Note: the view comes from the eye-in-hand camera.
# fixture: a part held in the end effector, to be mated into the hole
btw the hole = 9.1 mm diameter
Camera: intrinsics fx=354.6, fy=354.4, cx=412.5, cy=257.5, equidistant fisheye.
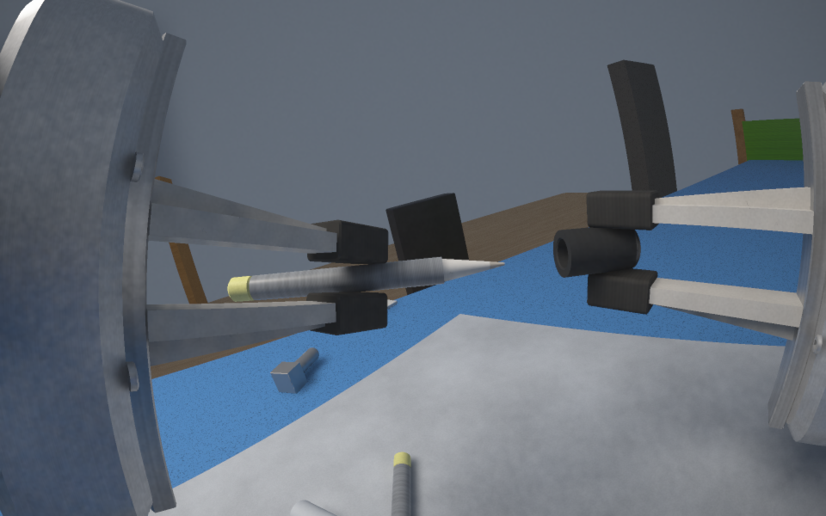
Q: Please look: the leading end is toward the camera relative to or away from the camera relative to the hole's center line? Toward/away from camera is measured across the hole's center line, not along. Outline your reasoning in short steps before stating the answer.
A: Leading end at [504, 263], hole at [561, 253]
Gap along the axis ≈ 17.1 mm
Pushed straight in, it lands at [553, 258]
Its miss has a component of 8.8 px away from the camera
Scale that way ≈ 1.12 px/mm
Offset = 8.8 / 1.12 = 7.9 mm
So: Away
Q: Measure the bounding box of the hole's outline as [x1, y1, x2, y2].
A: [556, 239, 567, 268]
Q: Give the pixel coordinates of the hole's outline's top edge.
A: [560, 239]
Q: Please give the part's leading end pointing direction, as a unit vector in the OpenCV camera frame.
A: [0.99, -0.10, -0.03]
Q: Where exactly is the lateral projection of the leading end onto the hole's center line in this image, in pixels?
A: [509, 259]
